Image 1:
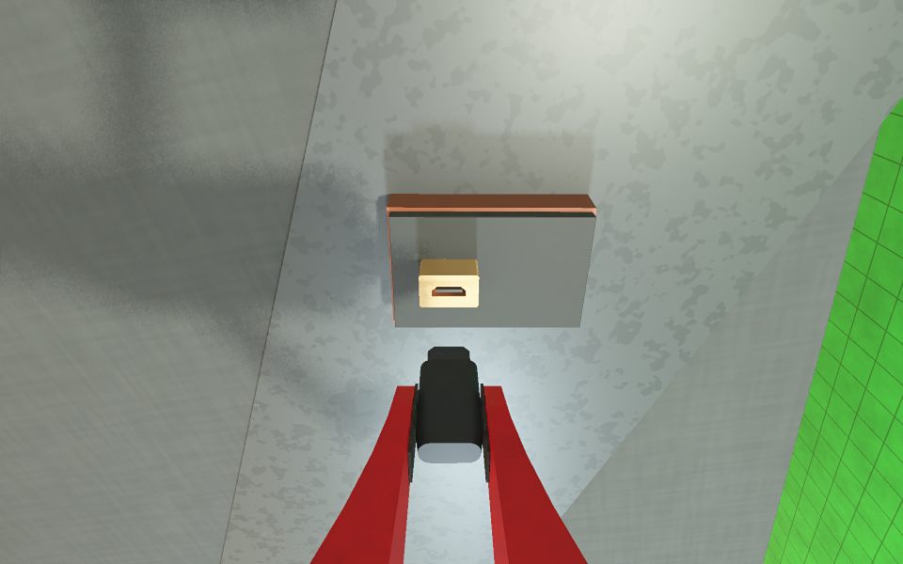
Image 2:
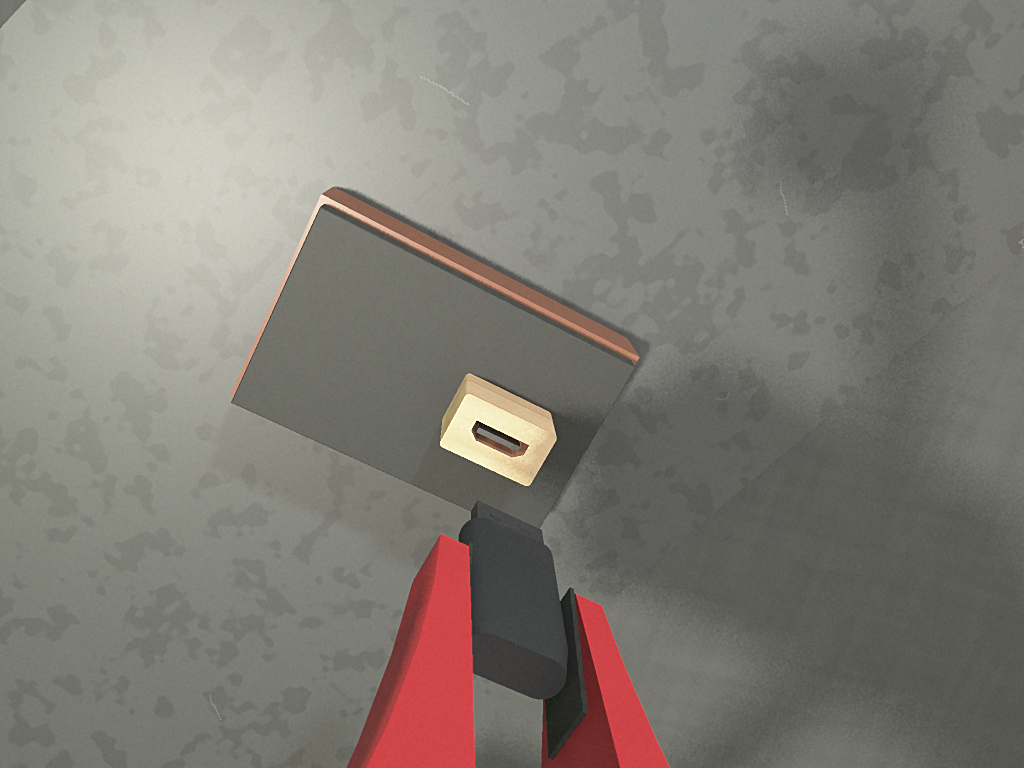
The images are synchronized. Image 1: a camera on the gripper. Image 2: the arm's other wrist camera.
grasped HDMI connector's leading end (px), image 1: [448, 351]
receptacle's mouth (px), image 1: [448, 291]
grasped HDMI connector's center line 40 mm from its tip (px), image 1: [449, 442]
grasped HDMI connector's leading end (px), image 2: [504, 523]
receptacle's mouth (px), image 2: [498, 441]
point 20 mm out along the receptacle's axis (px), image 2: [501, 476]
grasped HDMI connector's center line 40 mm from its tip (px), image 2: [512, 650]
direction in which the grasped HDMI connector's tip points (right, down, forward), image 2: [-0.04, -0.31, 0.95]
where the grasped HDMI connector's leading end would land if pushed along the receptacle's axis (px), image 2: [498, 440]
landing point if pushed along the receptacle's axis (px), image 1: [448, 291]

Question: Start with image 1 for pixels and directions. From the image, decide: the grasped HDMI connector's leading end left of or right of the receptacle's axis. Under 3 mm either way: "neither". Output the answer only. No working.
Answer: neither
